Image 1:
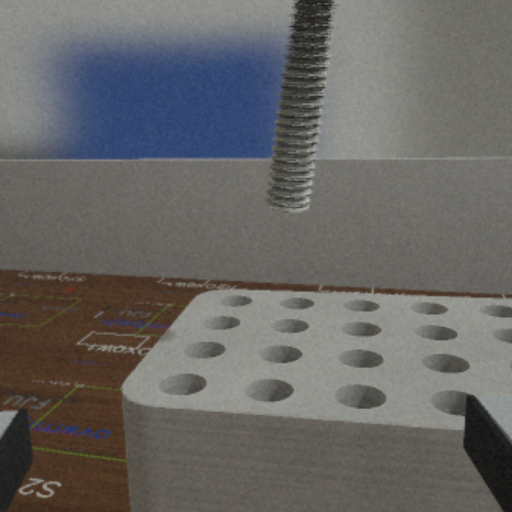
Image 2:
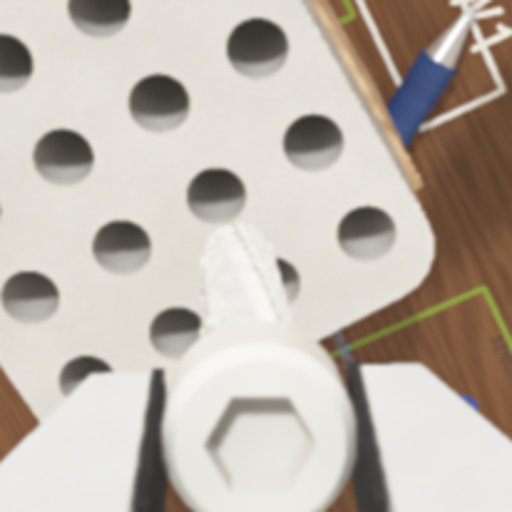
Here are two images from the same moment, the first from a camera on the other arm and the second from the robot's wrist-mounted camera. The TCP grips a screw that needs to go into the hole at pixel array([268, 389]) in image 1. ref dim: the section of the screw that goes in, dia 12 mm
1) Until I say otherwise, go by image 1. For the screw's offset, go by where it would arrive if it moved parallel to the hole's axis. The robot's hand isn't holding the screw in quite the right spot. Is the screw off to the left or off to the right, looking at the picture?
It's off to the right.

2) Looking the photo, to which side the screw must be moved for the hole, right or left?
Left

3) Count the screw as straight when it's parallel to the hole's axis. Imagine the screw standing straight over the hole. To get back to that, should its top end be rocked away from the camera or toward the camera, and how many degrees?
Away from the camera, 8 degrees.

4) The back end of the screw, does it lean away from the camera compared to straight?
No

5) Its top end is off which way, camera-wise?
Toward the camera.

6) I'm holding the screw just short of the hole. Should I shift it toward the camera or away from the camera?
I should shift it toward the camera.

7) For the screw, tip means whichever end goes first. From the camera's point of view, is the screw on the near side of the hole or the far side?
The far side.

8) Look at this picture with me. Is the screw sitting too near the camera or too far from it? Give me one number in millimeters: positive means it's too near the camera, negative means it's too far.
-15.4 mm

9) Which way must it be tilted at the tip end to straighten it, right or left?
right
